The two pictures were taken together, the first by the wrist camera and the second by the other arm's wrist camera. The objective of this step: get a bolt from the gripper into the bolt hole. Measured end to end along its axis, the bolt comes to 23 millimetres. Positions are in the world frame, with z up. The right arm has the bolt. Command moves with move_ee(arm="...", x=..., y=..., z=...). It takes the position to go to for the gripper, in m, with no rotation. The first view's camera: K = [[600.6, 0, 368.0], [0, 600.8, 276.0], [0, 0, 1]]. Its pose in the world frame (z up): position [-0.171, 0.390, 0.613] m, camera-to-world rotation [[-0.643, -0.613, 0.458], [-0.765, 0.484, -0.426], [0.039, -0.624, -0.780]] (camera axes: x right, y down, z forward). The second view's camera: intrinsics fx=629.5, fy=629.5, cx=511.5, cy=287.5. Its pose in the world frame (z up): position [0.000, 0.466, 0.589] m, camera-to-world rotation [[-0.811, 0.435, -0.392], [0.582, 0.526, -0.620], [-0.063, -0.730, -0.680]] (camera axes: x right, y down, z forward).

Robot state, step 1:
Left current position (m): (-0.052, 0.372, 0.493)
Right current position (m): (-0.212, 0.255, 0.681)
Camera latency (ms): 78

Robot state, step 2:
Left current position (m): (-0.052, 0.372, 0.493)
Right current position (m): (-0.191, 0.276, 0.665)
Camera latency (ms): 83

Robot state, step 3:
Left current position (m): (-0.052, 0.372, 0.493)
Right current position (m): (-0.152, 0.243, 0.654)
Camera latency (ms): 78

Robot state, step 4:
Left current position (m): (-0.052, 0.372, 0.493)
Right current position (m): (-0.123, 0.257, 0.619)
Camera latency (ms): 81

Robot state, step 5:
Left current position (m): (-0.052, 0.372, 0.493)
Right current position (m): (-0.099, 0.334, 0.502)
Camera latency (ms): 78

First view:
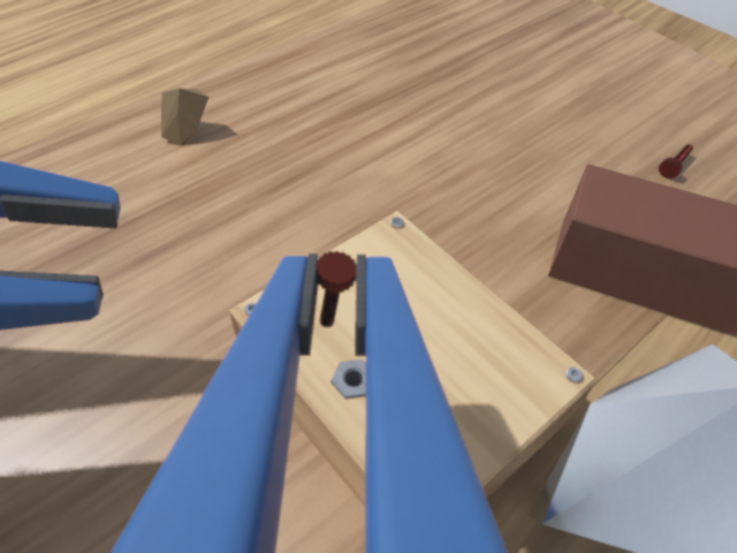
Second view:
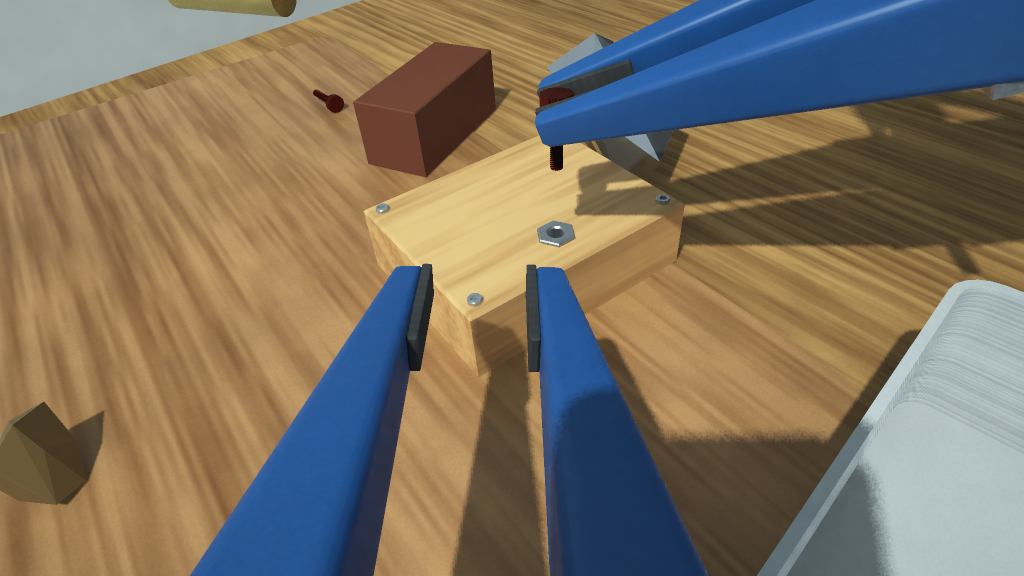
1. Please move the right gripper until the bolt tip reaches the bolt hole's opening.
move_ee(arm="right", x=-0.103, y=0.328, z=0.472)
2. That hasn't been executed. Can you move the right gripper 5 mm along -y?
move_ee(arm="right", x=-0.099, y=0.329, z=0.502)
